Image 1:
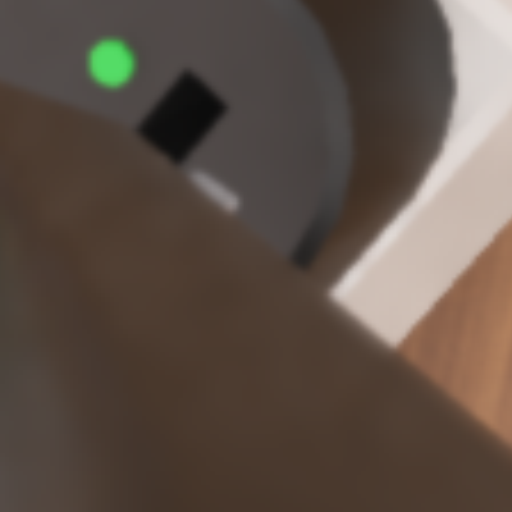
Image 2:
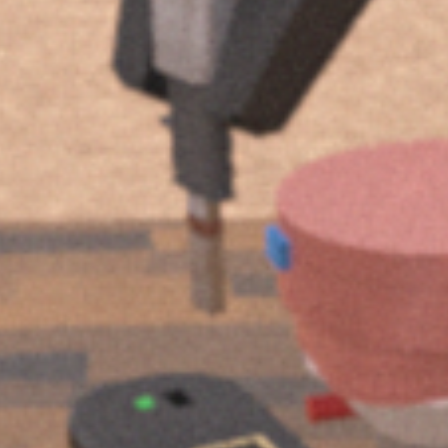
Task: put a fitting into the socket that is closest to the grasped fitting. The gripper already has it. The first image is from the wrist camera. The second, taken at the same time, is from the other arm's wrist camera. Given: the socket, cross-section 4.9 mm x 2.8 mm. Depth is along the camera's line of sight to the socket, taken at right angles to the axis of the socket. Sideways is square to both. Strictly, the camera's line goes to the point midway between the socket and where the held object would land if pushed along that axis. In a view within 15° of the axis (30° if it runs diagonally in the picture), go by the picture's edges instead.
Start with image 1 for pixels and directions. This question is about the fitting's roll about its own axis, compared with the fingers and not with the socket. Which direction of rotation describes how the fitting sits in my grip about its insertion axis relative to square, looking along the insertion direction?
Clockwise
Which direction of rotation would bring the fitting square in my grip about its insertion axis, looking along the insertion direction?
Counterclockwise
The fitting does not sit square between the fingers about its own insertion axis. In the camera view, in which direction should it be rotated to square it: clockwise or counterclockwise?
Counterclockwise
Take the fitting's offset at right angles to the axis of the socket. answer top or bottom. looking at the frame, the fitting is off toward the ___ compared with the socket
bottom
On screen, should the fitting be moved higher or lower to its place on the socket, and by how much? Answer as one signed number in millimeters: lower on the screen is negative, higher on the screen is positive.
+4.3 mm
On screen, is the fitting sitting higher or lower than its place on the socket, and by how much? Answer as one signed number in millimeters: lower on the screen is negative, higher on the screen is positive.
-4.3 mm
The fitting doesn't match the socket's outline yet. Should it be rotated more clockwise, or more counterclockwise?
It should be rotated more clockwise.
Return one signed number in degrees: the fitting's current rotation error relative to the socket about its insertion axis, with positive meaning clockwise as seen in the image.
-9.3
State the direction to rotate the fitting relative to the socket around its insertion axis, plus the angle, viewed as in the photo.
clockwise, 9.3°
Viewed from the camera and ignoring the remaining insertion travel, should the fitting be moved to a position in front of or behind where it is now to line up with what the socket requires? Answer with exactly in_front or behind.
behind
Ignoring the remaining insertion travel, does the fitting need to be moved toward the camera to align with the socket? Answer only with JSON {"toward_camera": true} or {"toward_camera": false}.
{"toward_camera": false}
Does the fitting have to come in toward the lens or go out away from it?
out
